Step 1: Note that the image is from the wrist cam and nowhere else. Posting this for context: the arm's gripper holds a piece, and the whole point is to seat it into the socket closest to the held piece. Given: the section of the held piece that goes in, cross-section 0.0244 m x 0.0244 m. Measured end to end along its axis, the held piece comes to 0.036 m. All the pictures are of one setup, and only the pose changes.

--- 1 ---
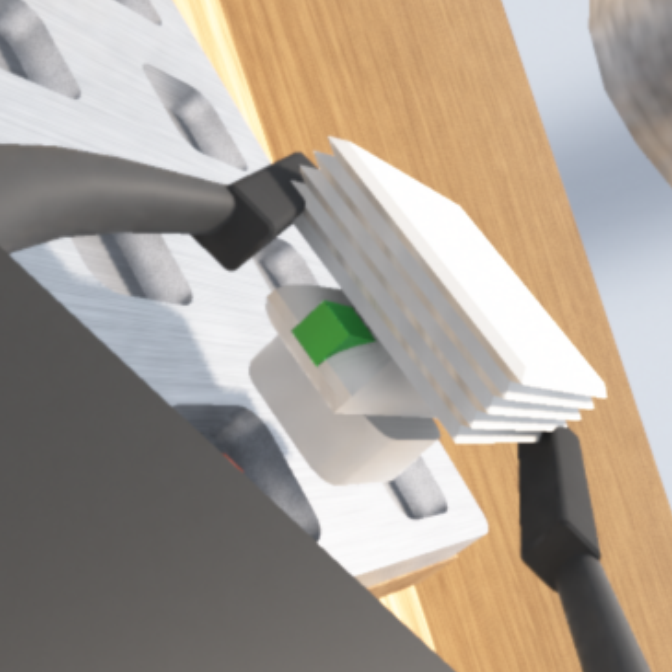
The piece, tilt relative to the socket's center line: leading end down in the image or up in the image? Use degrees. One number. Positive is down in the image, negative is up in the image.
6
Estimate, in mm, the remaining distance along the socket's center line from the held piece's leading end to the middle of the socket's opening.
13.2 mm

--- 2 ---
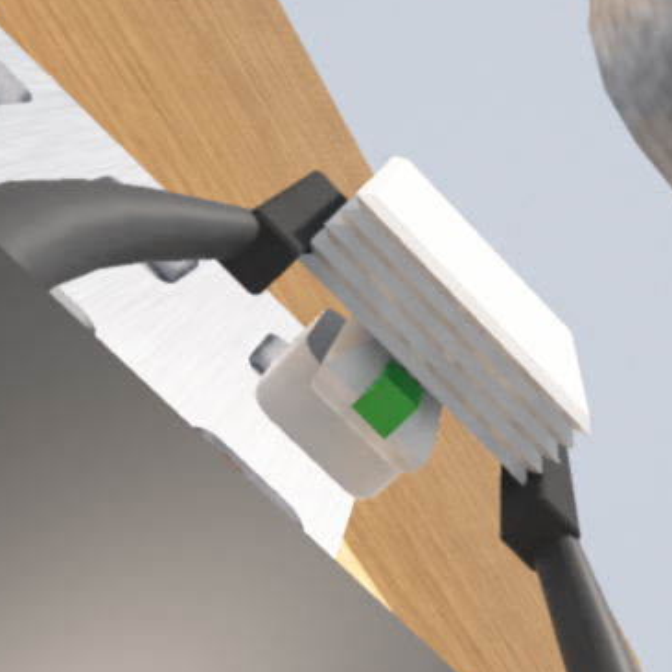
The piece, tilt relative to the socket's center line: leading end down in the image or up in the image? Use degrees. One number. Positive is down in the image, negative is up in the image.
0
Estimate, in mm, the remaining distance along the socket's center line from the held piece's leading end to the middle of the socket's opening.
19.5 mm
